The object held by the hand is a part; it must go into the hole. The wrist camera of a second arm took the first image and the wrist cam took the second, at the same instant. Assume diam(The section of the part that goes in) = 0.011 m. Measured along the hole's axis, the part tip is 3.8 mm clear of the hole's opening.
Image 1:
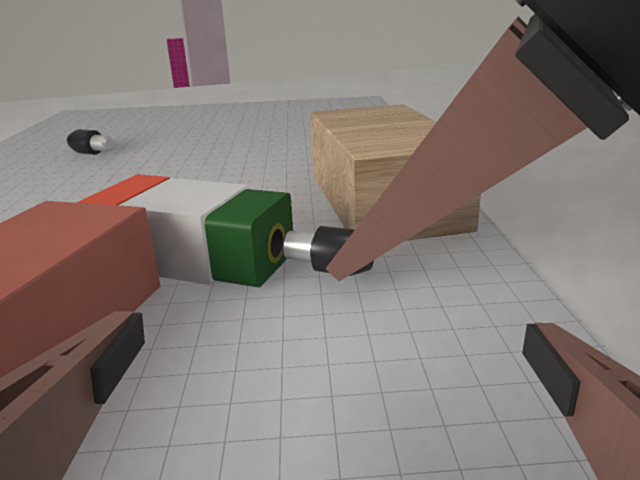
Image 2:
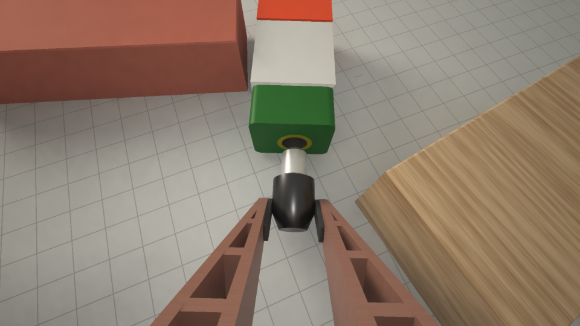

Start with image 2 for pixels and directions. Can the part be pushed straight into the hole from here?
Yes. It's lined up and straight, so guide it straight in.
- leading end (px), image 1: [285, 244]
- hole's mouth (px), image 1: [276, 243]
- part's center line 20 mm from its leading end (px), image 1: [334, 250]
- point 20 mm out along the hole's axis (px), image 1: [324, 249]
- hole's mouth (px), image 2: [294, 143]
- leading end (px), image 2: [294, 150]
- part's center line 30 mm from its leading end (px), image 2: [293, 218]
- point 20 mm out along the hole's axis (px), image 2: [293, 185]
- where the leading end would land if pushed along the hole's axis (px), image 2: [294, 143]
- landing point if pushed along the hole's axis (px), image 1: [276, 243]
